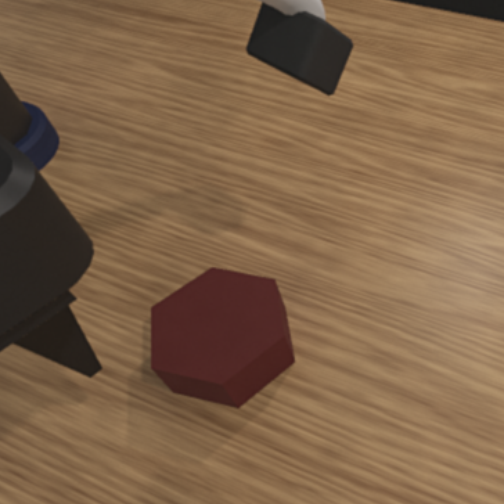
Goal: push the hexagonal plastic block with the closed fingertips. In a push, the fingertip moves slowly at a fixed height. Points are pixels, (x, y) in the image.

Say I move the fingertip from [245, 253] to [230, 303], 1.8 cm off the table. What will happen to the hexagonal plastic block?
It slides along with almost no turn.
